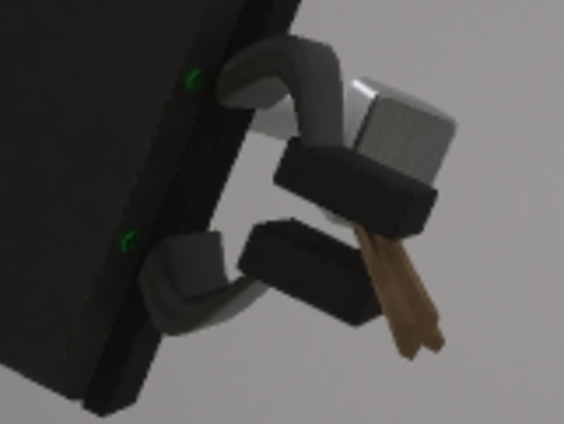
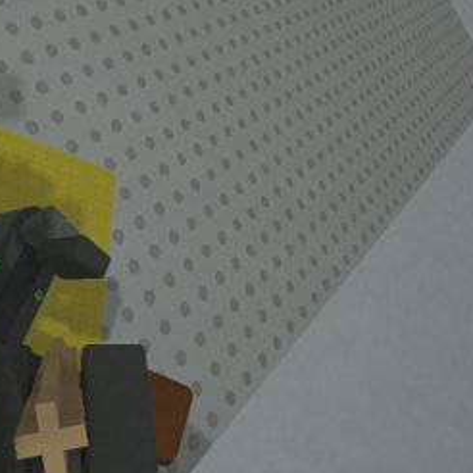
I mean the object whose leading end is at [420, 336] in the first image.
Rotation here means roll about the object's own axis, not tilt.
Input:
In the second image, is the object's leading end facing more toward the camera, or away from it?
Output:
away
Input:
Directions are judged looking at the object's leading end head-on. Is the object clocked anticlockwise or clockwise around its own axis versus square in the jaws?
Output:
clockwise
